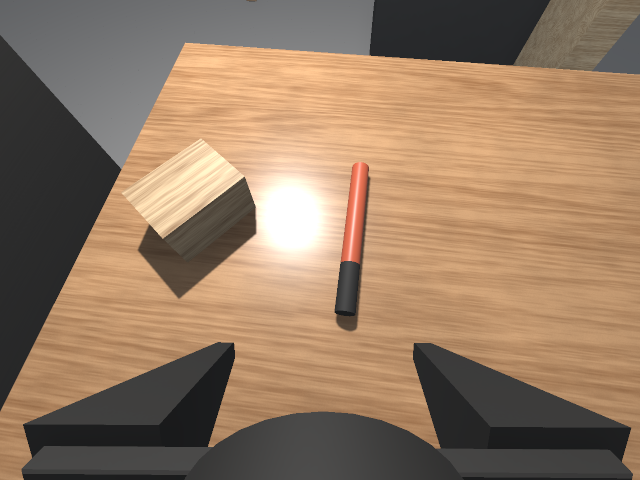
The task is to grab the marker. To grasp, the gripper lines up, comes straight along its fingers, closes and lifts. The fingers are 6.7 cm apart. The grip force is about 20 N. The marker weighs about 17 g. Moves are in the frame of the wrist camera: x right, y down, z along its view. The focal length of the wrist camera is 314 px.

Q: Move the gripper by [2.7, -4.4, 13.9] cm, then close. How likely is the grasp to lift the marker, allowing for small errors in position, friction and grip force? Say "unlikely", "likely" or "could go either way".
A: unlikely
